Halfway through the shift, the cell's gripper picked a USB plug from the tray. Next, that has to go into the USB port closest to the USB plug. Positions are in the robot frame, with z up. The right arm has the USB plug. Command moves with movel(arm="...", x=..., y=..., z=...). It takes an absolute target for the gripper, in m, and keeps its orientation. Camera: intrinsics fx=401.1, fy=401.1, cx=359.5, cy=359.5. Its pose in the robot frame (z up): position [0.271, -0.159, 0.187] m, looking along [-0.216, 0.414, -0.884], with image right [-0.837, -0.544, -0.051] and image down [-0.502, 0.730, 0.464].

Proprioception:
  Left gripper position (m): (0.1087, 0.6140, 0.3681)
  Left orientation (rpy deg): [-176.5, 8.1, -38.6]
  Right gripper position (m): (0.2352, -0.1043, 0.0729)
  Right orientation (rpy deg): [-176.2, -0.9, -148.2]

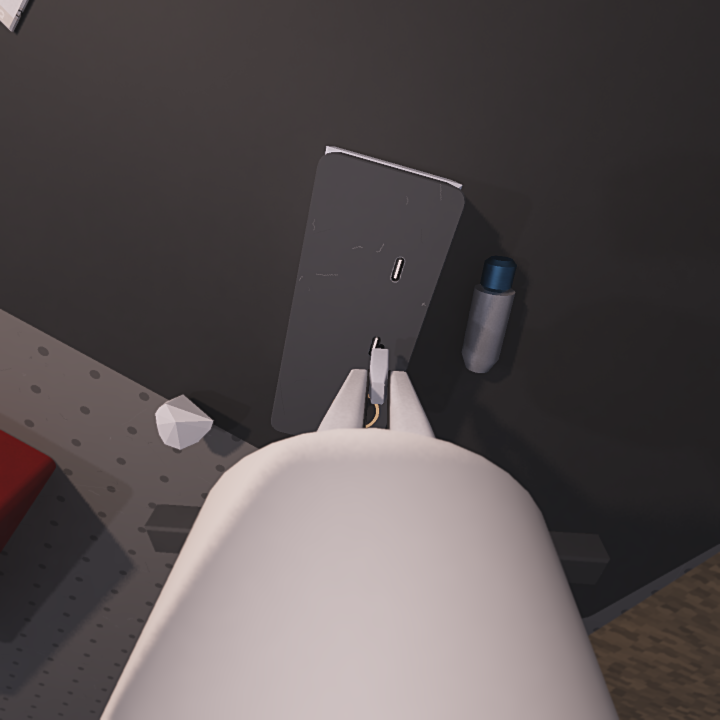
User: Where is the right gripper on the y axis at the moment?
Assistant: -0.1043 m

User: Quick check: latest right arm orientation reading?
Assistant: [-176.2, -0.9, -148.2]

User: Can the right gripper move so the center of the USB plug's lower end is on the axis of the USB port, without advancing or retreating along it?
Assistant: movel(arm="right", x=0.2364, y=-0.1018, z=0.0729)
